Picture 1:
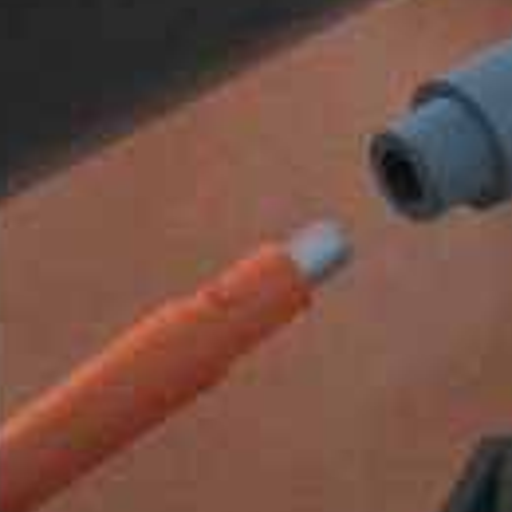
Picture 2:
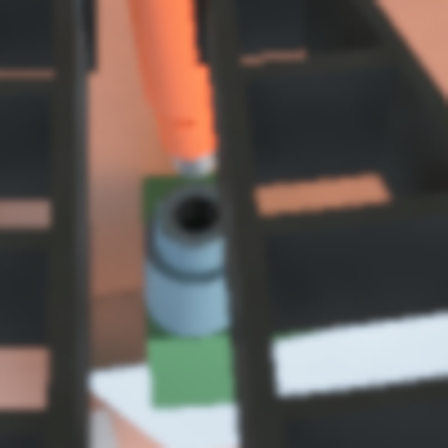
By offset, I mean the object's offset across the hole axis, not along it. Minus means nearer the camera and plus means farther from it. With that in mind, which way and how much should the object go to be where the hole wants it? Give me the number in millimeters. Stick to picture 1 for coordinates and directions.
-3 mm
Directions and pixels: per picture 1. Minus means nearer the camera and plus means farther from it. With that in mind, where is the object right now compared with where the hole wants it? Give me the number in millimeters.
+3 mm
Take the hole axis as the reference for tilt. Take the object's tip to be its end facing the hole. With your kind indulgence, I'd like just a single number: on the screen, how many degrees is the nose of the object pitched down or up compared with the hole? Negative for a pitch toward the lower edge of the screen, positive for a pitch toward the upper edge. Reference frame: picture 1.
+5°
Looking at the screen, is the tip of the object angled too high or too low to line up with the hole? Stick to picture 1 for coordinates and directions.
Too high
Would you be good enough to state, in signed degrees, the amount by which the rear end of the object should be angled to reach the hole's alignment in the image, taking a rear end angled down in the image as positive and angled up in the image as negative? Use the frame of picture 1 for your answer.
-5°
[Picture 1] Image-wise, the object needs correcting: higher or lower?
Higher
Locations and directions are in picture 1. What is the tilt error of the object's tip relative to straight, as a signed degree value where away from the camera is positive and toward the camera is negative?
+3°
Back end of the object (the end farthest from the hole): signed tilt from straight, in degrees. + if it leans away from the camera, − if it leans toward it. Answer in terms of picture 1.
-3°
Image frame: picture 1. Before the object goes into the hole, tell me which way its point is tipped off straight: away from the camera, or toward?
Away
